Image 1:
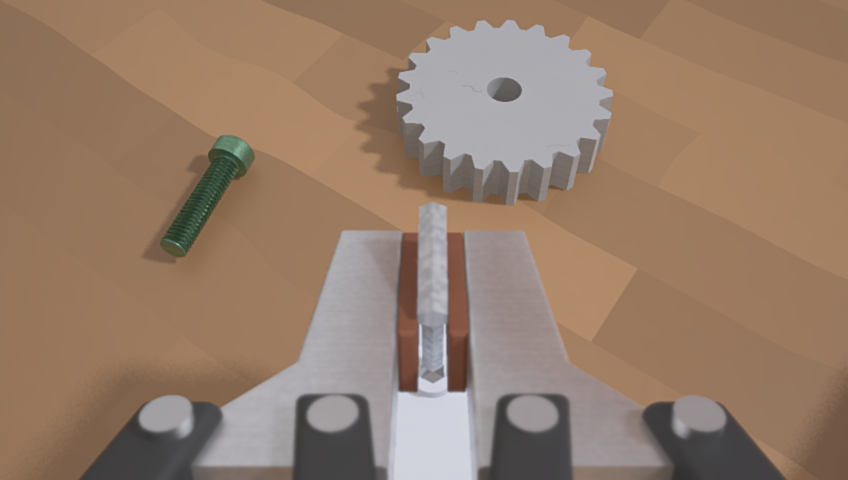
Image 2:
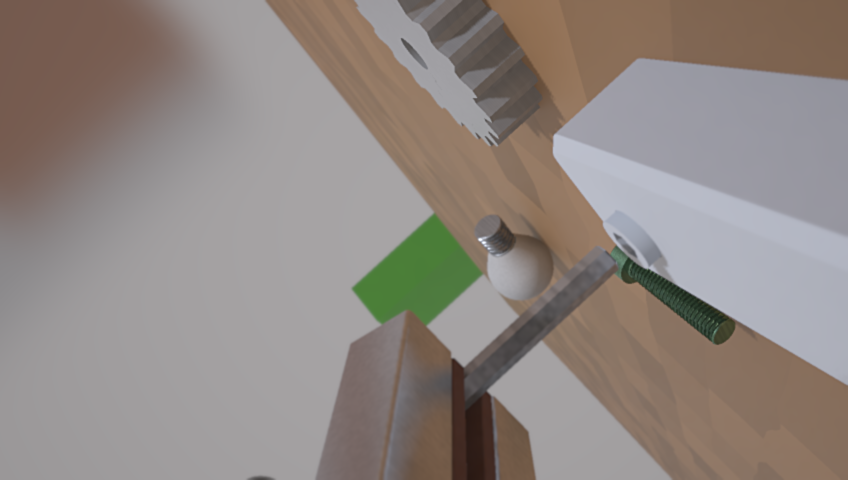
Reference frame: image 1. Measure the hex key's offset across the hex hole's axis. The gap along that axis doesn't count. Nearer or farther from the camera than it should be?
farther
